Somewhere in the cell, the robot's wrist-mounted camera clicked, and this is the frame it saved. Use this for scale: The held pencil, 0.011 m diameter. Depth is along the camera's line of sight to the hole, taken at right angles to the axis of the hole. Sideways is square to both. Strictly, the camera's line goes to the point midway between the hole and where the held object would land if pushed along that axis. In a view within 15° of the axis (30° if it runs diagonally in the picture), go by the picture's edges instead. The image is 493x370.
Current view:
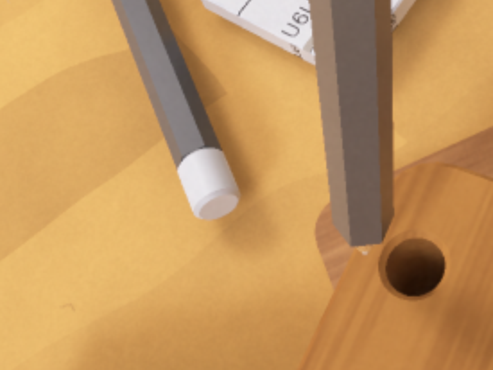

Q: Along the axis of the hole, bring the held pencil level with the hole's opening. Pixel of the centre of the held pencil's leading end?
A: [370, 261]
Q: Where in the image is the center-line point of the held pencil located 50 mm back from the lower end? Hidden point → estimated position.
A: [358, 128]
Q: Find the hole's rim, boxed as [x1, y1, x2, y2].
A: [384, 235, 444, 294]
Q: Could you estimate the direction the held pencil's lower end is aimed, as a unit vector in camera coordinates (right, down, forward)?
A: [0.00, 0.61, 0.80]
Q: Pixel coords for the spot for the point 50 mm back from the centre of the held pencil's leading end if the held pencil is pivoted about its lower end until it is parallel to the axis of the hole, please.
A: [304, 127]
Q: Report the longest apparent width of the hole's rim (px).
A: 61 px
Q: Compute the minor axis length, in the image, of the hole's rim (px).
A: 57 px
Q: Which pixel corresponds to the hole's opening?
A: [414, 264]
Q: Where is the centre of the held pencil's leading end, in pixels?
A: [365, 251]
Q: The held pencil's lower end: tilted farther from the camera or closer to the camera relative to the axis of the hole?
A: farther
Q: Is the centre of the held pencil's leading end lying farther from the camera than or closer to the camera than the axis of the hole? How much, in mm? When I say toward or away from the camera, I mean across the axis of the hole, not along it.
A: farther, 4.5 mm
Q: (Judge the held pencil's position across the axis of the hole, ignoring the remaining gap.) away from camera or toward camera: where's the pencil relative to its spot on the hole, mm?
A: away from camera, 4.5 mm
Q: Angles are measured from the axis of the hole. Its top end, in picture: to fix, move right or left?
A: left
